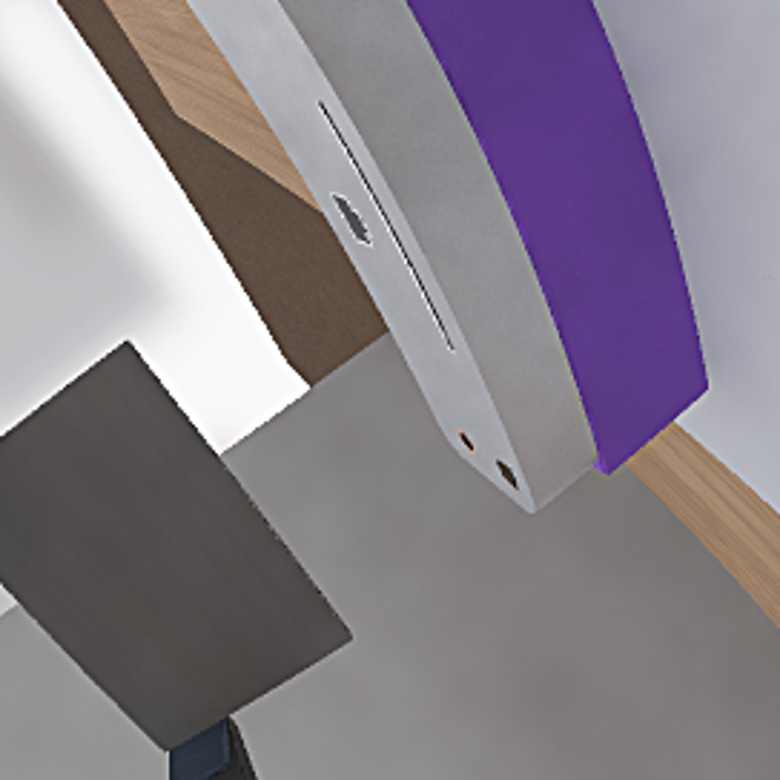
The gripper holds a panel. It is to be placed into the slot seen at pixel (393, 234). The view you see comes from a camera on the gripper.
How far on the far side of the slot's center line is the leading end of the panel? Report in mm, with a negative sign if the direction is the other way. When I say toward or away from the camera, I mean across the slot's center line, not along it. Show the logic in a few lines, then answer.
Leading end at (251, 500), slot at (393, 234)
Gap along the axis ≈ 53.0 mm
Pushed straight in, it lands at (522, 301)
Its miss has a component of 65.1 px closer to the camera
Scale that way ≈ 1.93 px/mm
Offset = 65.1 / 1.93 = 33.7 mm
So: -33.7

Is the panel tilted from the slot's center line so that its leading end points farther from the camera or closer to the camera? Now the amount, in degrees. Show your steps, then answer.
Leading end at (251, 500)
30 mm back along its center line: (95, 606)
If it were straight, that would be at (93, 614)
The difference has a component of 5.5 px farther from the camera
At about 1.84 px/mm, that's 5.5 / 1.84 = 3.0 mm
Its tail end leans asin(3.0 / 30) = 6° that way, so its leading end points closer to the camera
So: 6 deg closer

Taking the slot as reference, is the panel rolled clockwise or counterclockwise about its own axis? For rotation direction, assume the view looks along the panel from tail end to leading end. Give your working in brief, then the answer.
Across its leading end, its midline runs from (129, 341) to (351, 634)
Matched to the slot, that would run from (131, 354) to (341, 612)
So it's rolled about 12° counterclockwise
So: counterclockwise

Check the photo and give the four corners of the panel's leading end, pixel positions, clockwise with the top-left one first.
(130, 340), (350, 630), (352, 637), (129, 343)

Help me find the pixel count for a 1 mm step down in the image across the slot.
5.1
